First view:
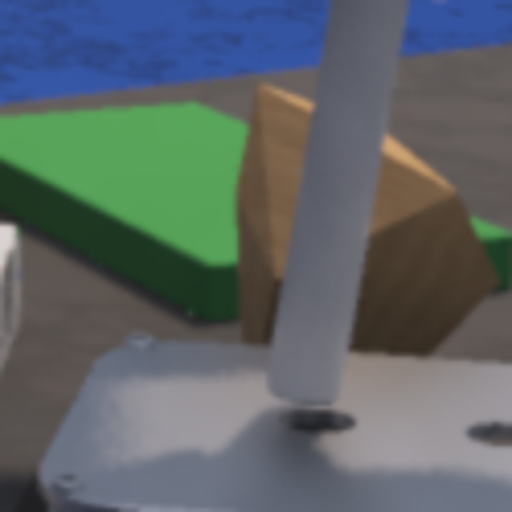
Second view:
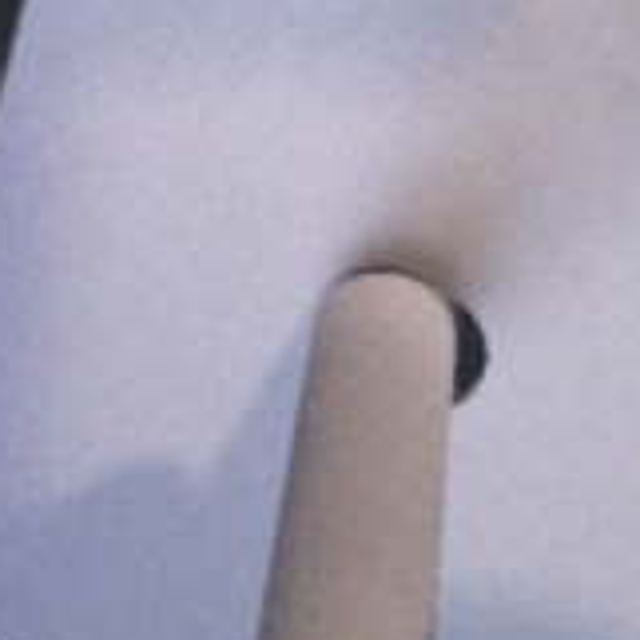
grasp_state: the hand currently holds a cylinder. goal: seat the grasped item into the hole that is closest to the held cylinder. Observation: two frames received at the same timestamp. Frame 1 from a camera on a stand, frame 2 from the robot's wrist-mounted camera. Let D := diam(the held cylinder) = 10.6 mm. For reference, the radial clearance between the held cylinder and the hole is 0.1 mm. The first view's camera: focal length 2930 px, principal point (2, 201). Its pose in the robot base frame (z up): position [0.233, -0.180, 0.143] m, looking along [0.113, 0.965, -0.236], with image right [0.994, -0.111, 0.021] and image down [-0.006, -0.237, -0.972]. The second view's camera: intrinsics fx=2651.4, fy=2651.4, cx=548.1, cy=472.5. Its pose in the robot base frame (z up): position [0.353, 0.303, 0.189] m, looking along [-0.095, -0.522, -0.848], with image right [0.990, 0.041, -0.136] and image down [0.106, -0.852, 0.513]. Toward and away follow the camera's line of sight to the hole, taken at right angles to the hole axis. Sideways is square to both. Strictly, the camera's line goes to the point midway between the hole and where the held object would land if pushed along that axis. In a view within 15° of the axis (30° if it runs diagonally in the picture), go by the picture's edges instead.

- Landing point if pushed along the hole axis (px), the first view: (300, 415)
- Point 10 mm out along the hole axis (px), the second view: (391, 416)
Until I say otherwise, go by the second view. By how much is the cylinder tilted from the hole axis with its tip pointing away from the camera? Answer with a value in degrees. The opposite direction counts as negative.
5
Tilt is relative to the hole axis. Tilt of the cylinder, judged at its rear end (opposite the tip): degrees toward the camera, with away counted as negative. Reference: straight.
5°
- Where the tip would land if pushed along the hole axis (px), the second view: (391, 317)
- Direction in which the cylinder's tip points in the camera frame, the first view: [-0.15, 0.97, 0.17]
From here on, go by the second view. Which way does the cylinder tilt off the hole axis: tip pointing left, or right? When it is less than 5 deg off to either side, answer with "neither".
Left
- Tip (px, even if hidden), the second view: (384, 333)
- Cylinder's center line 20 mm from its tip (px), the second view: (368, 461)
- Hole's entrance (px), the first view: (318, 420)
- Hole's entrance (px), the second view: (416, 350)
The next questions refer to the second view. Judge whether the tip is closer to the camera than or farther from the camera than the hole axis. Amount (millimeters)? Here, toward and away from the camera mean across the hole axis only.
1.8 mm closer
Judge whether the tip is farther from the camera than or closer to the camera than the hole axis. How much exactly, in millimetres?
1.8 mm closer
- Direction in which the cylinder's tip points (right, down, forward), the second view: [0.00, -0.48, 0.88]
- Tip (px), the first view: (301, 397)
